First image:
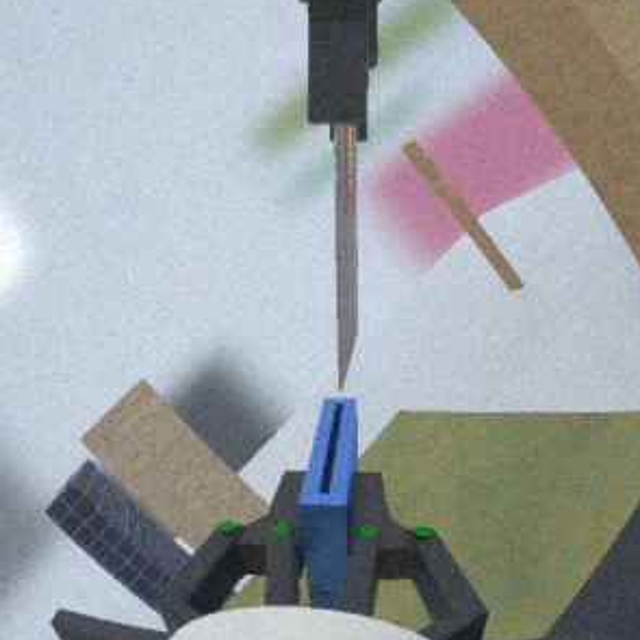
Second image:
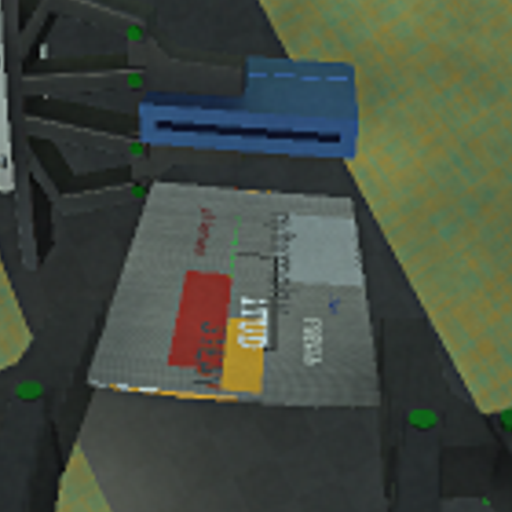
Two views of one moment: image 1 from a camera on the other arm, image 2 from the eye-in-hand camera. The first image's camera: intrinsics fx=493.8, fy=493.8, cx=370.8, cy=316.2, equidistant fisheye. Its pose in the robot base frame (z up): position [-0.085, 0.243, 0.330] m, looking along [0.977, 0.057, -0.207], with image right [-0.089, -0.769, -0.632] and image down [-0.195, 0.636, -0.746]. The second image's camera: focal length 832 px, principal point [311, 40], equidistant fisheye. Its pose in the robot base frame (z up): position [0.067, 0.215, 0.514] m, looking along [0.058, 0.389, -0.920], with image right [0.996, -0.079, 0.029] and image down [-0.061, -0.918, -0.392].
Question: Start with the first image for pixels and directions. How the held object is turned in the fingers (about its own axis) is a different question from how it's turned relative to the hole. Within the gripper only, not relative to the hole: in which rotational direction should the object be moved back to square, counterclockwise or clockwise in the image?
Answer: Counterclockwise
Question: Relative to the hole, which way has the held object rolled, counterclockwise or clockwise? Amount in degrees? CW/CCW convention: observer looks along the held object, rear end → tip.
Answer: Clockwise, 2 deg
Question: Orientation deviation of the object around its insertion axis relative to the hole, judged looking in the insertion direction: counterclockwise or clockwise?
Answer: clockwise
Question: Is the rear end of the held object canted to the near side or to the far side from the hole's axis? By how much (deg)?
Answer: Far side, 2 deg
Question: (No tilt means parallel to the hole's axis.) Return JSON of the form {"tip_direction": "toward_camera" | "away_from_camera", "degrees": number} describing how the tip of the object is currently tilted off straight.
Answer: {"tip_direction": "toward_camera", "degrees": 2}
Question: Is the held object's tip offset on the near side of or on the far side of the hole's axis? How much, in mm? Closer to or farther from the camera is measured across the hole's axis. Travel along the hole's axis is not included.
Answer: Far side, 4 mm
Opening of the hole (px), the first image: [332, 442]
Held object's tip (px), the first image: [350, 358]
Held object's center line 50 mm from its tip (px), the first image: [348, 193]
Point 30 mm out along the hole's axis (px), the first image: [329, 356]
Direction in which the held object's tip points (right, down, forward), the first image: [0.00, 0.97, 0.24]
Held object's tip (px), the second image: [252, 191]
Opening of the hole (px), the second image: [247, 132]
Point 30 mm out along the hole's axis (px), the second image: [237, 174]
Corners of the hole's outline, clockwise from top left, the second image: [155, 120], [341, 134], [340, 143], [155, 129]
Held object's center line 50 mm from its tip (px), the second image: [242, 293]
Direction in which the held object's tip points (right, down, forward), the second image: [-0.02, -0.28, 0.96]
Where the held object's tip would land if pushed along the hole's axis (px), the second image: [260, 150]
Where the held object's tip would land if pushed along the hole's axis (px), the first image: [351, 436]
